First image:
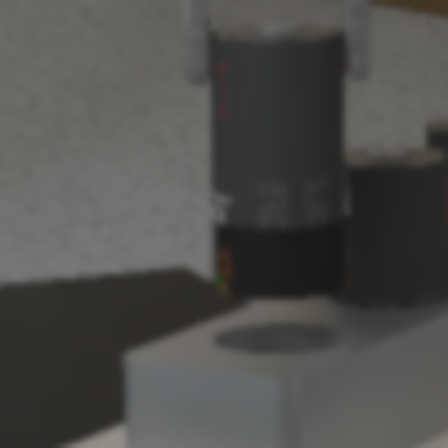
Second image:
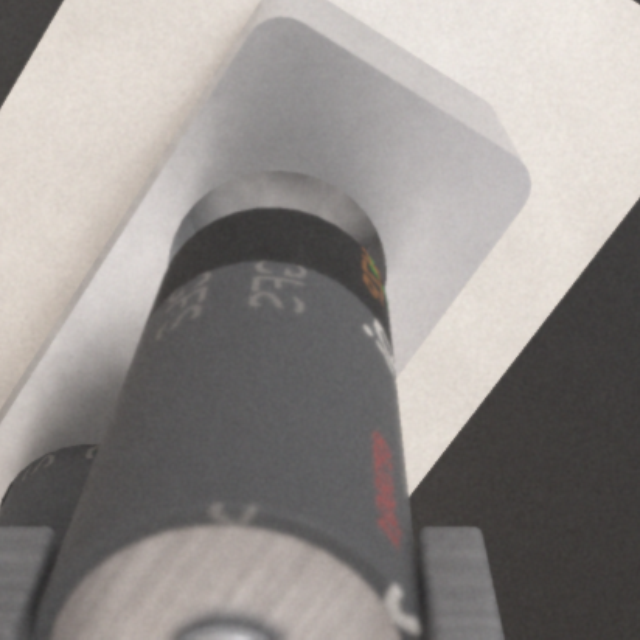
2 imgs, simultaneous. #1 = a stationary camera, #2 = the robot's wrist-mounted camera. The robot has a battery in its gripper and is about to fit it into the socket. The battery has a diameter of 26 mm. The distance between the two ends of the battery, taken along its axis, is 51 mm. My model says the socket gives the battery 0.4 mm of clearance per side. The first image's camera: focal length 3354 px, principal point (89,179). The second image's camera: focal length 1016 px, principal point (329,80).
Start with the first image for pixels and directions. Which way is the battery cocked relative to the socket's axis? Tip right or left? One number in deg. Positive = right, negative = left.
0
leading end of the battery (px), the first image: (279,287)
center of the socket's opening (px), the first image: (280,338)
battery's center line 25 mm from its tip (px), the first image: (278,160)
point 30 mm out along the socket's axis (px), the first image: (278,187)
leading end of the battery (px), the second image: (273,313)
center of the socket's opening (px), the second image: (277,274)
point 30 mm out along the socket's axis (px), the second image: (261,414)
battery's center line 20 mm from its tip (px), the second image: (260,415)
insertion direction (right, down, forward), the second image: [0.00, -0.25, 0.97]
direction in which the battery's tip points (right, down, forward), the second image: [0.01, -0.25, 0.97]
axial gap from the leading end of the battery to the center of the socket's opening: 10 mm
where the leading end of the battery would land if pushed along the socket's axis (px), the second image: (277,273)
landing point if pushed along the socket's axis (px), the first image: (280,338)
